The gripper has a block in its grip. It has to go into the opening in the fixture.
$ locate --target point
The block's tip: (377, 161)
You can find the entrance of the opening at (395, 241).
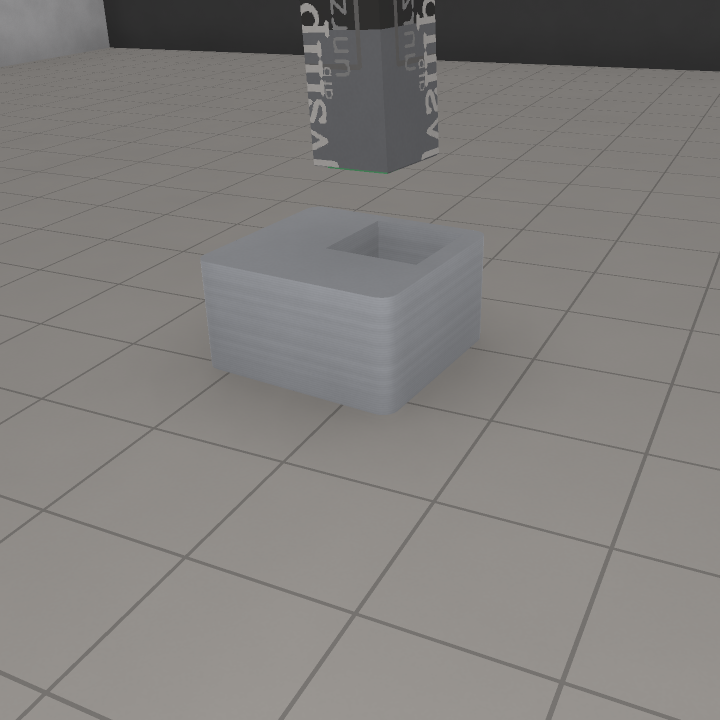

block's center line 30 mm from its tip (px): (370, 47)
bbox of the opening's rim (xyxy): [325, 220, 463, 264]
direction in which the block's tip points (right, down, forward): [0.07, 0.91, 0.42]
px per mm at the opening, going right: 3.3
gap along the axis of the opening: 25.7 mm
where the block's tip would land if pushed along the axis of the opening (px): (378, 248)
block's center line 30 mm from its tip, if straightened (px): (375, 47)
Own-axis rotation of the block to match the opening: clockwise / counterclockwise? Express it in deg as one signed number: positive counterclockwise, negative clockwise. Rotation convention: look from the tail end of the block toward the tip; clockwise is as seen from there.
5
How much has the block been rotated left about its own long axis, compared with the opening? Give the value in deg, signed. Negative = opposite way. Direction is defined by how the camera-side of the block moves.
5
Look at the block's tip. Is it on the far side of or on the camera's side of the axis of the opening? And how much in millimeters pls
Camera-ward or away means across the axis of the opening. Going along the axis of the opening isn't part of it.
camera's side, 6.7 mm
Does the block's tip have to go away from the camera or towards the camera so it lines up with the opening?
away
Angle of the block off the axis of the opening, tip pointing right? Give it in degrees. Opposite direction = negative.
2
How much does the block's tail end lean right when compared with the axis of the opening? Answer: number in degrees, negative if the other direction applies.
-2
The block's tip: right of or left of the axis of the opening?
left
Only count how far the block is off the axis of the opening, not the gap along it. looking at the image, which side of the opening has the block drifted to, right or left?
left
